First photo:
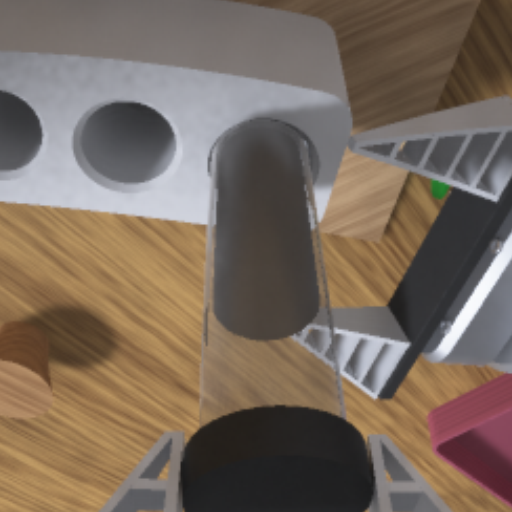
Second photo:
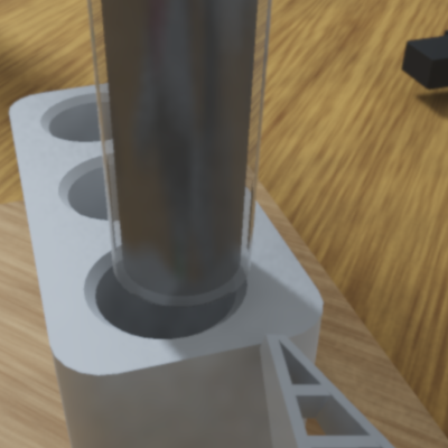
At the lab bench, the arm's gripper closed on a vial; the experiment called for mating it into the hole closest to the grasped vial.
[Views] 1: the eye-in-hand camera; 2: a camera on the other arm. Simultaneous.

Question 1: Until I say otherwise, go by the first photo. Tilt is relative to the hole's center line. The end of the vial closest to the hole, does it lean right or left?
It leans left.
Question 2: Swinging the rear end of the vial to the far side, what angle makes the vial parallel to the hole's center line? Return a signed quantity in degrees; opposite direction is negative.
0
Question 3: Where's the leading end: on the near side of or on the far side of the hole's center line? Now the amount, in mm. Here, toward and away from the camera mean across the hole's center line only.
near side, 4.0 mm
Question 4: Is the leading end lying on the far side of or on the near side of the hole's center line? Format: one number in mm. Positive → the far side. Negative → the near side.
-4.0
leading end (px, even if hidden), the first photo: x=259, y=159
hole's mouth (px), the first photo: x=263, y=167
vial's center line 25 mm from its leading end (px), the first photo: x=262, y=213
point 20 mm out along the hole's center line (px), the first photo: x=262, y=209
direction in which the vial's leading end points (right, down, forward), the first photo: [-0.09, -0.80, 0.60]
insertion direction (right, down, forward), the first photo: [-0.05, -0.80, 0.60]
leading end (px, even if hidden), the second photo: x=181, y=263
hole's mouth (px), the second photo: x=164, y=282
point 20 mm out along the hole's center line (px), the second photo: x=160, y=192
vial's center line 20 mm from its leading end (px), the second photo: x=180, y=174
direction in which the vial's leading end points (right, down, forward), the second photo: [0.06, 0.74, 0.66]
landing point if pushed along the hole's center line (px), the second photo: x=181, y=273
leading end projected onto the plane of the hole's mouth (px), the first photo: x=260, y=154
